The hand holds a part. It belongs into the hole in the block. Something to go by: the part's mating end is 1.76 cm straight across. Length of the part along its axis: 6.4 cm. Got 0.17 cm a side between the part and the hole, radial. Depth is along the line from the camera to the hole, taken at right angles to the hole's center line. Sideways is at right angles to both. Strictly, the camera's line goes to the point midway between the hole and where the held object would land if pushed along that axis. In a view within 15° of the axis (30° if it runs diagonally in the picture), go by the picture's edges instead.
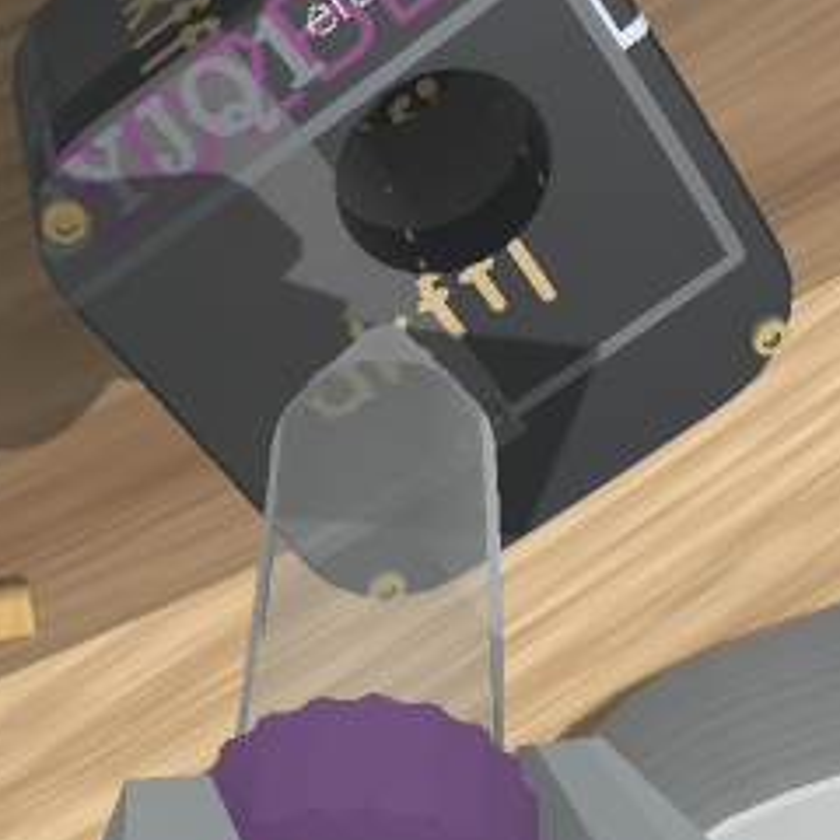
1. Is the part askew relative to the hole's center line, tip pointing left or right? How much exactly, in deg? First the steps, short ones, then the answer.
Tip at (385, 347)
50 mm back along its center line: (367, 774)
If it were straight, that would be at (535, 801)
The difference has a component of 146.1 px left
At about 15.67 px/mm, that's 146.1 / 15.67 = 9.3 mm
Its back end leans asin(9.3 / 50) = 11° that way, so its tip points right
Answer: Right, 11°

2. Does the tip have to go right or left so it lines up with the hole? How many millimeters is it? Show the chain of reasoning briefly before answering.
Tip at (385, 347), hole at (444, 174)
Gap along the axis ≈ 18.1 mm
Pushed straight in, it lands at (341, 233)
Its miss has a component of 118.7 px left
Scale that way ≈ 10.8 px/mm
Offset = 118.7 / 10.8 = 11.0 mm
Answer: Right, 11.0 mm

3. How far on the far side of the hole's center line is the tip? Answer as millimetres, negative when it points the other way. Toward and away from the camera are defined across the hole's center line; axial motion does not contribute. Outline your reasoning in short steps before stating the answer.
Tip at (385, 347), hole at (444, 174)
Gap along the axis ≈ 18.1 mm
Pushed straight in, it lands at (341, 233)
Its miss has a component of 8.1 px to the far side
Scale that way ≈ 9.32 px/mm
Offset = 8.1 / 9.32 = 0.9 mm
Answer: 0.9
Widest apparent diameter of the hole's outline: 226 px
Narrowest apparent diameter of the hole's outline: 194 px
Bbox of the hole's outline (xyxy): [334, 68, 550, 274]
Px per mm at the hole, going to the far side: 9.4
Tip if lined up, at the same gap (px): (499, 284)
